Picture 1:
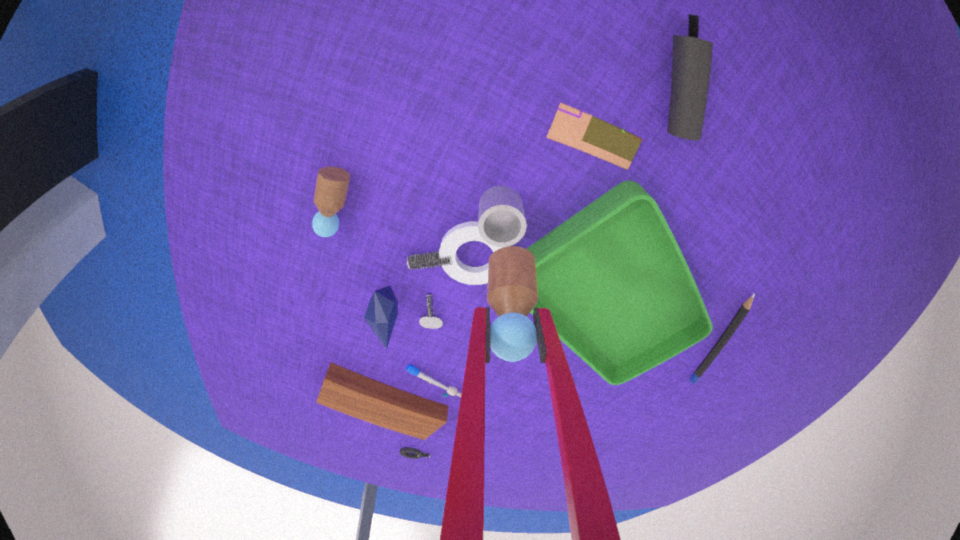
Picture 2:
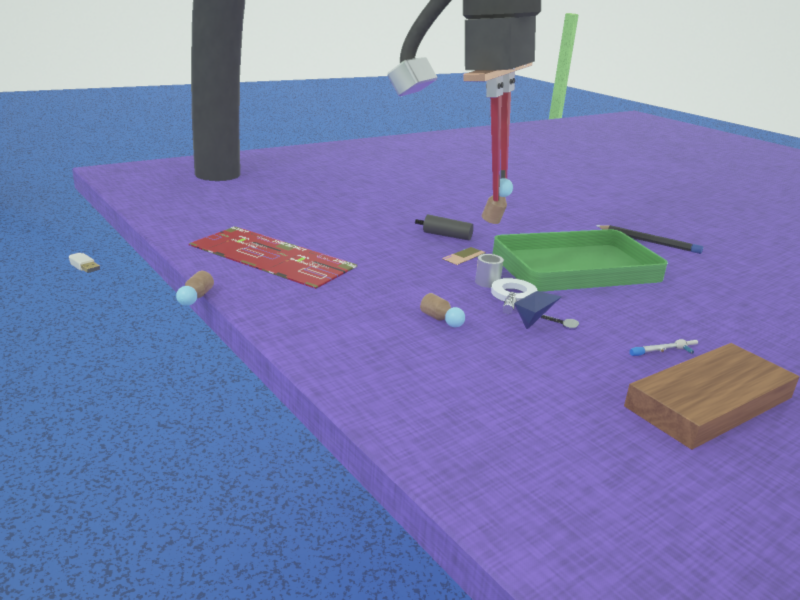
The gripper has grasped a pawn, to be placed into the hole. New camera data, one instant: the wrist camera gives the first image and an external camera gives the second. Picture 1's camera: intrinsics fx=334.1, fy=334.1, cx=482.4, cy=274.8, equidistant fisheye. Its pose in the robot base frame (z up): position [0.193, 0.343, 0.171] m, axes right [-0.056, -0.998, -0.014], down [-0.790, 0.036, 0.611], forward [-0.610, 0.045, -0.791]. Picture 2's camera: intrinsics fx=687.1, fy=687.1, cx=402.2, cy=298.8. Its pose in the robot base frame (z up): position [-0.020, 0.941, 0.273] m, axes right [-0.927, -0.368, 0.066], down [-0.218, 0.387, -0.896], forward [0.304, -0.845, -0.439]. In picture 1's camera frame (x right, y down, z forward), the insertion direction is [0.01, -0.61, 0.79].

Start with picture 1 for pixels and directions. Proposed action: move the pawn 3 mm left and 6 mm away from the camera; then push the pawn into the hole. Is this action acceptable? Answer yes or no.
No. Tilt the pawn's rear end 3 degrees right and 15 degrees towards the camera, pivoting on its leading end. Then make that move, and slide it straight in.
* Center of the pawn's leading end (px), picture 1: (512, 260)
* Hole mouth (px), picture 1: (502, 226)
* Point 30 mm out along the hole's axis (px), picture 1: (504, 261)
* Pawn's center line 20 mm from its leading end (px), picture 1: (512, 303)
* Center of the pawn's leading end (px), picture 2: (490, 219)
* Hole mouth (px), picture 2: (490, 258)
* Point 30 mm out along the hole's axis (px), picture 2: (494, 229)
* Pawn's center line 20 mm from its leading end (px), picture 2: (498, 200)
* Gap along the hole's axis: 38 mm
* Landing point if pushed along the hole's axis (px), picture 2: (485, 256)
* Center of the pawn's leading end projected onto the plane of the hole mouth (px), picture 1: (507, 216)
